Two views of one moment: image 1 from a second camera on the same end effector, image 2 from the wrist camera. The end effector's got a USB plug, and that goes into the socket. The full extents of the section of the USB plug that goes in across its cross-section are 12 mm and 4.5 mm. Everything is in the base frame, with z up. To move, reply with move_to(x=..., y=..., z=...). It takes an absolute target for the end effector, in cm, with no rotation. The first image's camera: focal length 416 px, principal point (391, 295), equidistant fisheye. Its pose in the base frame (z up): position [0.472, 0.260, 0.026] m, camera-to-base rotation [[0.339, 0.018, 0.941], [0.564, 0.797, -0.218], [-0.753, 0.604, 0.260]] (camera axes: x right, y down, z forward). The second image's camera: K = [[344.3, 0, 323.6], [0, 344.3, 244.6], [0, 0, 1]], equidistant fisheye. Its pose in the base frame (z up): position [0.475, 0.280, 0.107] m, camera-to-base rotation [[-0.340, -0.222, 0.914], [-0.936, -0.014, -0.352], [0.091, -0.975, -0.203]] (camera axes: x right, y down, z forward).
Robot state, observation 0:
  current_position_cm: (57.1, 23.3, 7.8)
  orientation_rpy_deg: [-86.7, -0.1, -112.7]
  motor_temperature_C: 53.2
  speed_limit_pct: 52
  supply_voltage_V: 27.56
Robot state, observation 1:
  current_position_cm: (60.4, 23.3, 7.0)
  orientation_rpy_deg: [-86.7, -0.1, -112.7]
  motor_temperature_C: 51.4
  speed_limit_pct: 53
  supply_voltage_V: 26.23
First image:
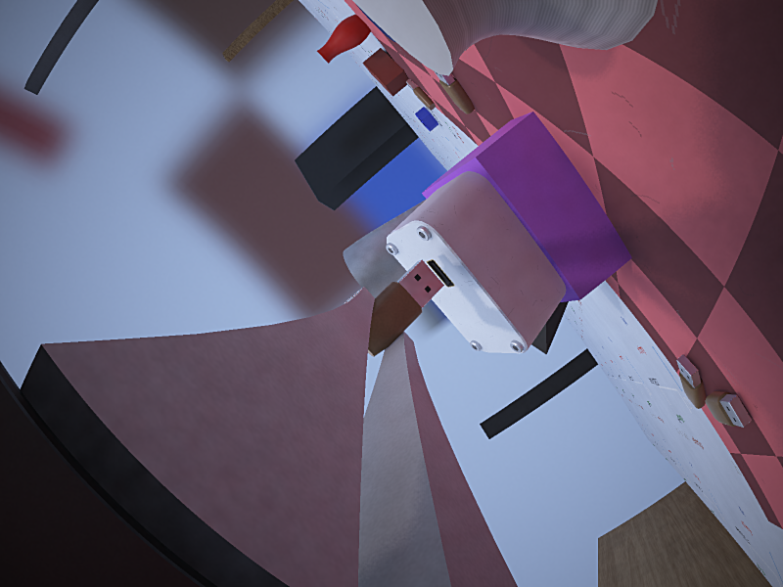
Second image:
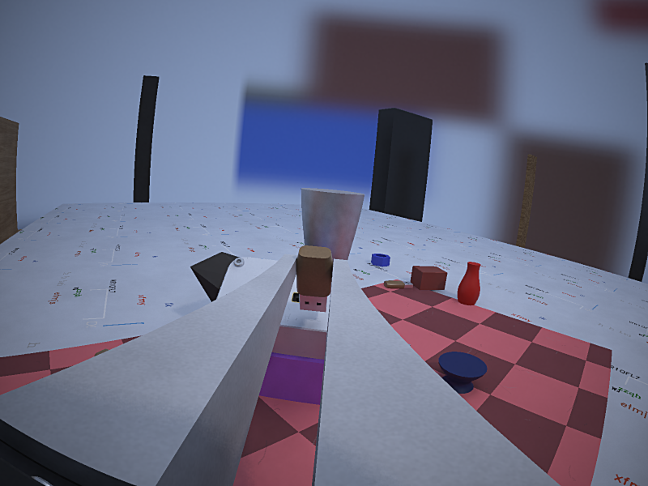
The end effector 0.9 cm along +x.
move_to(x=61.3, y=23.3, z=7.0)
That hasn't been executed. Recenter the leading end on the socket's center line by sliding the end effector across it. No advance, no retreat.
move_to(x=61.3, y=23.5, z=7.5)
